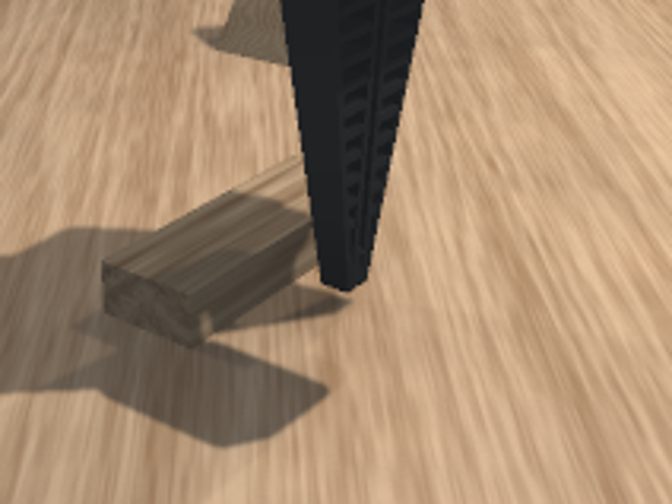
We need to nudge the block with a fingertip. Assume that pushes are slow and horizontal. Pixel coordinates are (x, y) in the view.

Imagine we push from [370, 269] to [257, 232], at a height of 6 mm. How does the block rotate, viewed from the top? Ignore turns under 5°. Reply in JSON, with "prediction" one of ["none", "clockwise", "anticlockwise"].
{"prediction": "anticlockwise"}
